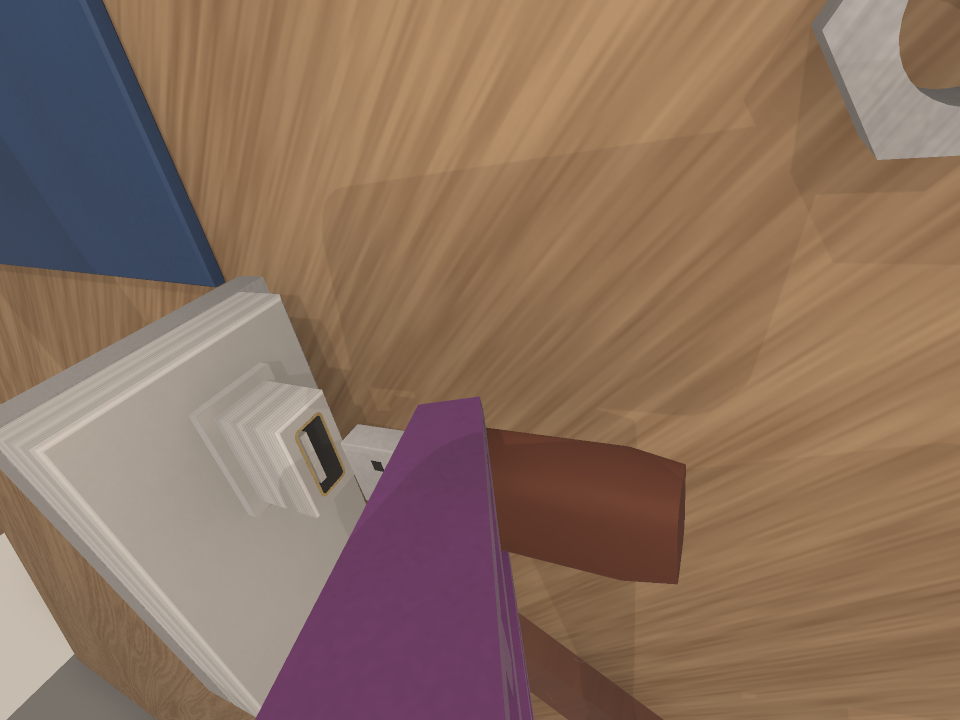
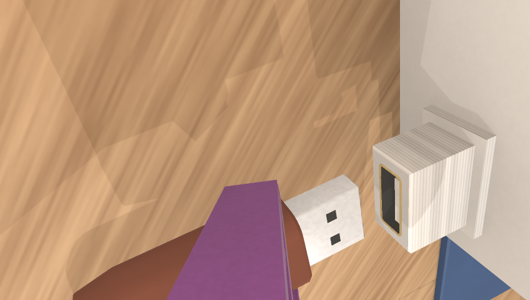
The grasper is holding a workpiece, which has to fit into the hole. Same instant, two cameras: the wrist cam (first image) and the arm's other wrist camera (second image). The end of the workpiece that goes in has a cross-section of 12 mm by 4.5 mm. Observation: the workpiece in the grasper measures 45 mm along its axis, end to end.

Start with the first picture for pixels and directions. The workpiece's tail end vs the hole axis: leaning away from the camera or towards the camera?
towards
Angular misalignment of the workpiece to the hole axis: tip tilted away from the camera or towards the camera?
away
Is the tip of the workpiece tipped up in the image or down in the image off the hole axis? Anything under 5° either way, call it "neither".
neither
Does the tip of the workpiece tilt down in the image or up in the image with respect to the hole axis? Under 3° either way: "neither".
neither
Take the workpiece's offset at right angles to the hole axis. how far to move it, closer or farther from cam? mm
closer, 1.6 mm
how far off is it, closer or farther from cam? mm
farther, 1.6 mm
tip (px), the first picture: (361, 462)
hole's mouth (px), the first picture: (321, 455)
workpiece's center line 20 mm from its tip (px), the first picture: (477, 485)
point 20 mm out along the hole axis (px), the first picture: (431, 481)
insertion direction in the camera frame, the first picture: [-0.90, -0.10, 0.43]
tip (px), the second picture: (354, 206)
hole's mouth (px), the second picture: (390, 200)
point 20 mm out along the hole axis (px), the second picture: (289, 247)
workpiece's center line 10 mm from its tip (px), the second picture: (304, 231)
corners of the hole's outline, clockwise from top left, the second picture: (380, 165), (399, 179), (399, 234), (382, 219)
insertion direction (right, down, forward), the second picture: [0.90, -0.35, 0.27]
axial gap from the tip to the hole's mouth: 6.5 mm
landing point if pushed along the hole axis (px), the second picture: (385, 192)
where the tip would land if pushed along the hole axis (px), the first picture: (328, 455)
